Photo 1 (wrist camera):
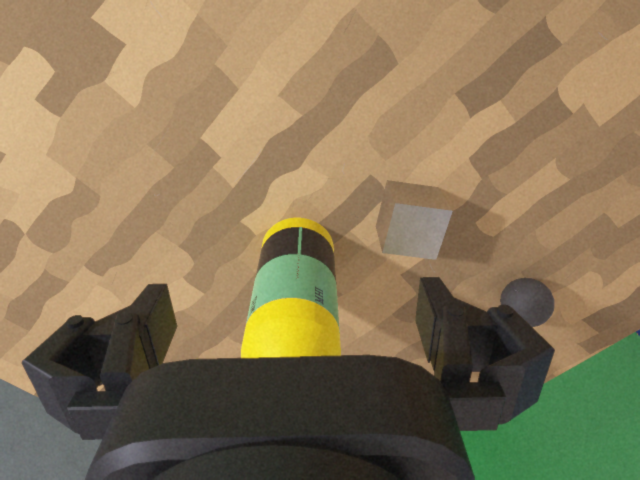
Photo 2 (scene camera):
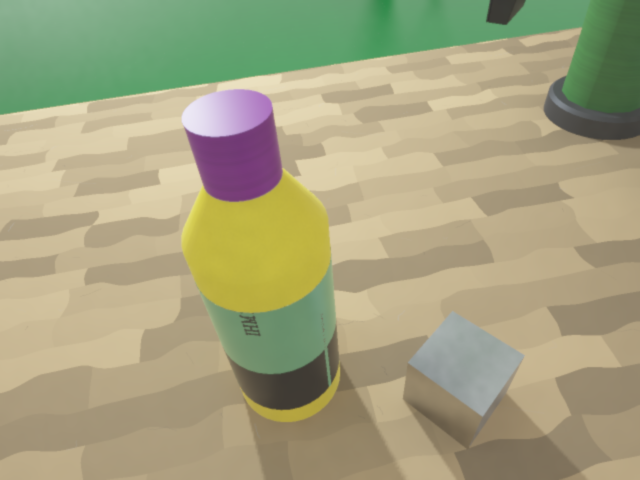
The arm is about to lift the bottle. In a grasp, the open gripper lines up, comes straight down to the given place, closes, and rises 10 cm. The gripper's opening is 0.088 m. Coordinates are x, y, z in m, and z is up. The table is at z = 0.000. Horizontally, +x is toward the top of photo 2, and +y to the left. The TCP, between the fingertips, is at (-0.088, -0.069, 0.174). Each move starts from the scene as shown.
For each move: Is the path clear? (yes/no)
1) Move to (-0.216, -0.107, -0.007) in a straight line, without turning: no
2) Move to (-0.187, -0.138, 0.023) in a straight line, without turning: no
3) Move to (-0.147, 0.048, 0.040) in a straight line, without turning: no
